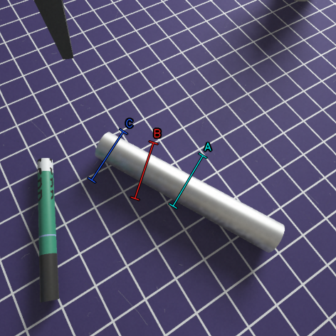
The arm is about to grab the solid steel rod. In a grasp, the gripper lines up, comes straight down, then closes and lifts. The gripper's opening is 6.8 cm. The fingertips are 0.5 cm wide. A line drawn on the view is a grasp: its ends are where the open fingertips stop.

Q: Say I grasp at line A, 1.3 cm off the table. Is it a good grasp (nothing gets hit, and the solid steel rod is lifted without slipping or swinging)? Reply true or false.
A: true
